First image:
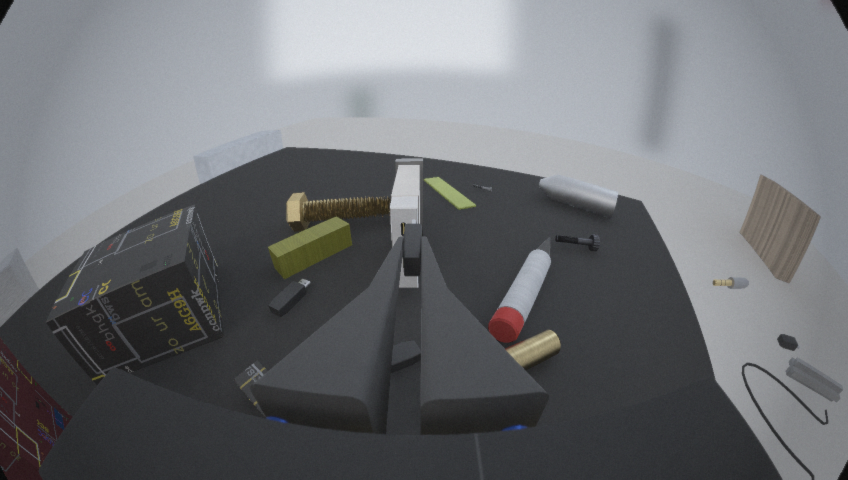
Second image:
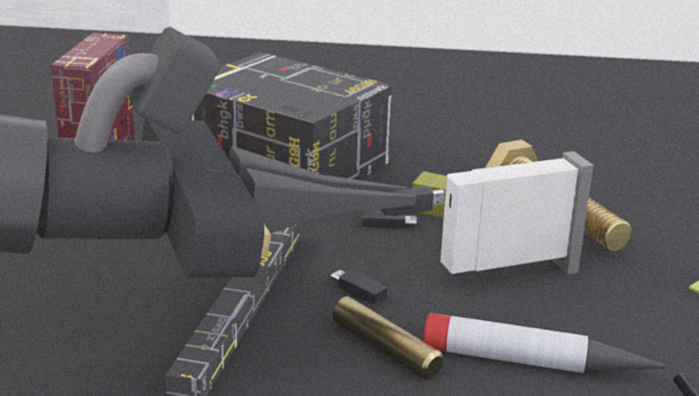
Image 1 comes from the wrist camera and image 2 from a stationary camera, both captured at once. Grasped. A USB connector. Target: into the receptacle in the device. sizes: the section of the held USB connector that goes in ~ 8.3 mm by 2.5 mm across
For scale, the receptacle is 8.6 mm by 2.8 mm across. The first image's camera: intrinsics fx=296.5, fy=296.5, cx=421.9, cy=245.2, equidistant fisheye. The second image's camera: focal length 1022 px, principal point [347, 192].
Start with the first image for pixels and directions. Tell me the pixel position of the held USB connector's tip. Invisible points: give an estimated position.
[413, 226]

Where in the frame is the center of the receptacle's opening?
[403, 229]

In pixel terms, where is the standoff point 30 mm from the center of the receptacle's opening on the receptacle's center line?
[399, 262]

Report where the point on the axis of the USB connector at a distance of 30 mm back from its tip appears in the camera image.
[412, 262]

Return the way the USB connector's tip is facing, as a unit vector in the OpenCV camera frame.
[0.00, -0.54, 0.84]

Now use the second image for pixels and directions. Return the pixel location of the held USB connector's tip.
[442, 196]

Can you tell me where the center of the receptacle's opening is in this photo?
[450, 200]

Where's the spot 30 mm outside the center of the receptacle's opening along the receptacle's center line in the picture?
[398, 207]

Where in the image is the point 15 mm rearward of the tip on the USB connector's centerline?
[416, 200]

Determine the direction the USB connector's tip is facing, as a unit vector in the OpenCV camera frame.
[0.94, -0.12, 0.32]

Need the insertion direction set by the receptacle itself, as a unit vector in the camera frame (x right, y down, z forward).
[0.94, -0.12, 0.32]

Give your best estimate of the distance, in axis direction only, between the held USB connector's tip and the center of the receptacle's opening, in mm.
7.8 mm

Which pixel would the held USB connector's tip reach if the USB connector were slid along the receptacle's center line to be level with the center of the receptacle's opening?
[455, 195]

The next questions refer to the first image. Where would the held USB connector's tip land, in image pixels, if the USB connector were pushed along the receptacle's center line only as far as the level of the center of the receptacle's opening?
[414, 219]

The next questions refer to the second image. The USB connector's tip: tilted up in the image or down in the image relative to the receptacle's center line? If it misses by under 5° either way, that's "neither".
neither

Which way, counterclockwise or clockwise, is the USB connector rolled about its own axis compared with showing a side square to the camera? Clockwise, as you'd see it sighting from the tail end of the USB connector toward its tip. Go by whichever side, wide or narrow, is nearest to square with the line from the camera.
Clockwise

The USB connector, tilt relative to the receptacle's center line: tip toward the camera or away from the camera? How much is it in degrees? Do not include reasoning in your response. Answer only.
0.0°

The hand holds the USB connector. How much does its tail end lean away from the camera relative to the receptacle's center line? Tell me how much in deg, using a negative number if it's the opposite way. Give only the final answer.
0.0

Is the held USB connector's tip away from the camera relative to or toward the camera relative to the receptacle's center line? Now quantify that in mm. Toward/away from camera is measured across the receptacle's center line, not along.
Toward, 7.9 mm

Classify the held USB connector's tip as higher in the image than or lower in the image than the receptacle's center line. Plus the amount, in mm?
Higher, 2.7 mm
